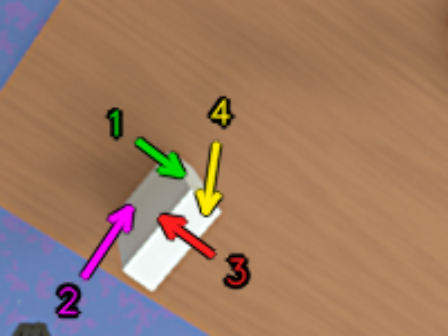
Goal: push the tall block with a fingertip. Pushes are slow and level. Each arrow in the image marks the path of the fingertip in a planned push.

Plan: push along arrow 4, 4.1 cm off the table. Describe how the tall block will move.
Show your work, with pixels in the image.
The push goes from [216, 145] to [206, 211].
In the image, it goes mostly down.
The center of mass is at [161, 214]. Projected to the push's height, it's at [164, 223].
The push's line passes right of the center of mass.
Pushing down, right of the center of mass, turns it clockwise.
Answer: It slides, and turns clockwise by about 20° (seen from above).
